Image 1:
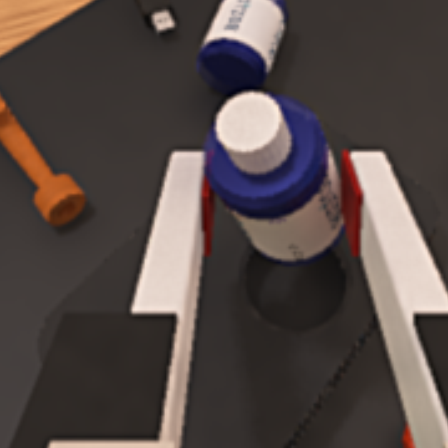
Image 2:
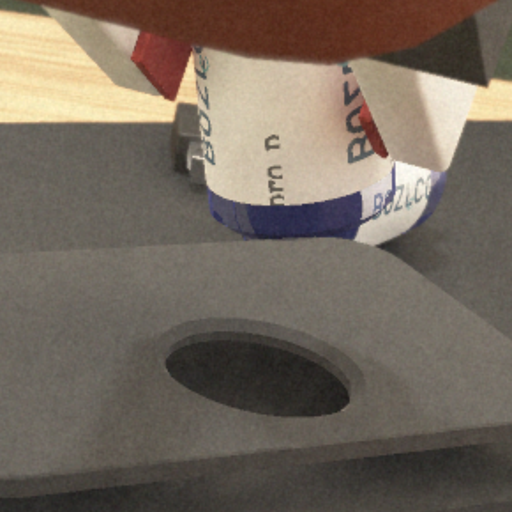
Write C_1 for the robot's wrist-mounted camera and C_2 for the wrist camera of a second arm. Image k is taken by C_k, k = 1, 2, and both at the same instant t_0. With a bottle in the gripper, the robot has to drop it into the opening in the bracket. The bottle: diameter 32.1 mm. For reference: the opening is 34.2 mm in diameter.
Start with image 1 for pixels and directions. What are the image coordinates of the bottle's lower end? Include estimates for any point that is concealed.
[297, 215]
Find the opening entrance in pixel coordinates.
[295, 275]
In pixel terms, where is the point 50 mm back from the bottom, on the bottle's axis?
[258, 140]
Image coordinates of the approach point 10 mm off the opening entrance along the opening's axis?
[297, 261]
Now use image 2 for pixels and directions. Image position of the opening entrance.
[260, 364]
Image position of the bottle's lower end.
[302, 207]
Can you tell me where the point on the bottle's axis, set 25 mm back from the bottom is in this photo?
[291, 67]
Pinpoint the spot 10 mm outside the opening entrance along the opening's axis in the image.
[271, 314]
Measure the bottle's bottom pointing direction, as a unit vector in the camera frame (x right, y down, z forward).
[0.17, 0.85, 0.51]
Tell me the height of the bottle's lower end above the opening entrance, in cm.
2.8 cm
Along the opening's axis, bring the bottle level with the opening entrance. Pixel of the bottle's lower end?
[269, 351]
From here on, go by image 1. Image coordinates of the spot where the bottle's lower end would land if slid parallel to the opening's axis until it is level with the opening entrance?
[293, 256]
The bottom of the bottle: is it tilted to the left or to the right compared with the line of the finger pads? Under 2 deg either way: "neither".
Right
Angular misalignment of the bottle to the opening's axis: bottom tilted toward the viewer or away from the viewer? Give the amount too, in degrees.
Away, 9 deg
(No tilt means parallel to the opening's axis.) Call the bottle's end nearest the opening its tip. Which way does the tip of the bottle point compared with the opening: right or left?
Right
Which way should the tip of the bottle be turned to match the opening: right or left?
Left
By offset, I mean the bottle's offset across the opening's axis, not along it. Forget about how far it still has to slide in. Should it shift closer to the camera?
Yes
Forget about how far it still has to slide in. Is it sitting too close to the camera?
No
